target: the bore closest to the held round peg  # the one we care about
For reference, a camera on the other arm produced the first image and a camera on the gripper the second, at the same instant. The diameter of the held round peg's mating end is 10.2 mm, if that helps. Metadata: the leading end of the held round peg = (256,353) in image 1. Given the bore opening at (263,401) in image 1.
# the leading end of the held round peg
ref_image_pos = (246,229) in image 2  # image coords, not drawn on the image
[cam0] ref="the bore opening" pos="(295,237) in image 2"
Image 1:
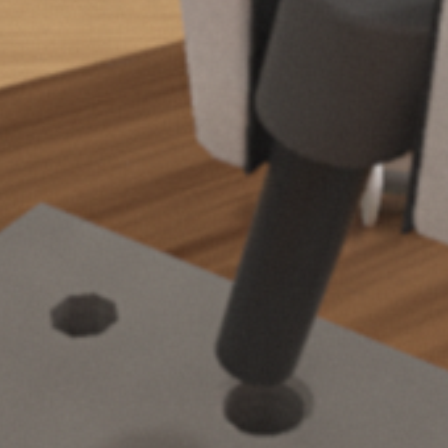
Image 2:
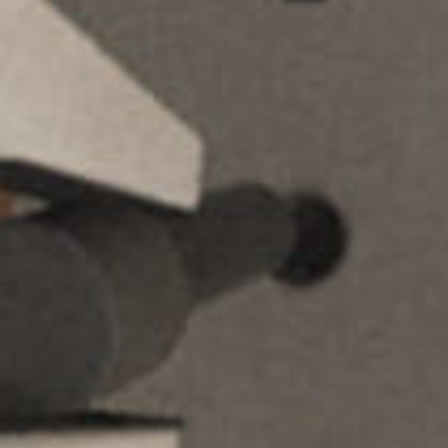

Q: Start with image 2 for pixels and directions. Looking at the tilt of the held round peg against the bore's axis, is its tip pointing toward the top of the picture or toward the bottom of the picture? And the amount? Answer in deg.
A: Up, 13°
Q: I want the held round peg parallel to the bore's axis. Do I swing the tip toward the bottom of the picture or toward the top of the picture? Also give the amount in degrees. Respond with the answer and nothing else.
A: Down, 13°
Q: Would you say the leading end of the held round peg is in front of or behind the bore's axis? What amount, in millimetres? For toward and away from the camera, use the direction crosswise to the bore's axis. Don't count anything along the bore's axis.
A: Behind, 2 mm
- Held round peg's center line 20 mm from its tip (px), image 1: (295,237)
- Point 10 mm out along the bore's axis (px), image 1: (265,343)
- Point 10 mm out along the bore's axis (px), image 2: (265,229)
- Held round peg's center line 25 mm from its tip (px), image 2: (154,268)
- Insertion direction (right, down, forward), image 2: [0.46, 0.07, 0.88]
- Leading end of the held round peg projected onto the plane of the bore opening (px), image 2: (277,237)
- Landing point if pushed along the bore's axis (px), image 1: (254,410)
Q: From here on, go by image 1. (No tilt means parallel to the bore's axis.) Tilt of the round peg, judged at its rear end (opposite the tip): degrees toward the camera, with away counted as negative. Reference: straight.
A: 7°
